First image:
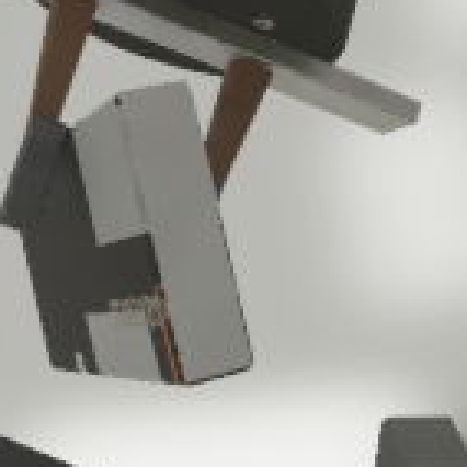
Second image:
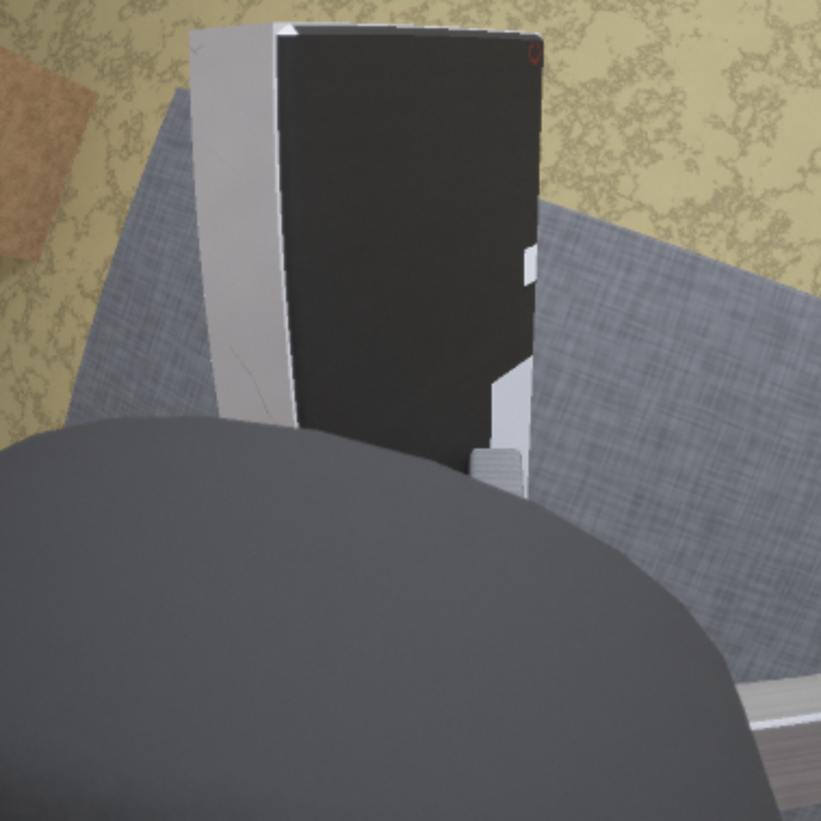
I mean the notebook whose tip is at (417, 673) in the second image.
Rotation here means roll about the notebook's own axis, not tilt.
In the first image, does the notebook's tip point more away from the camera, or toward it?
Toward
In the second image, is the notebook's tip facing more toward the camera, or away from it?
Away
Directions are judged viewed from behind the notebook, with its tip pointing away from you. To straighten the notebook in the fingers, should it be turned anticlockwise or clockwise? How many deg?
Anticlockwise, 31°
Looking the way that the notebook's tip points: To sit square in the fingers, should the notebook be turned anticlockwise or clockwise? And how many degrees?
Anticlockwise, 31°
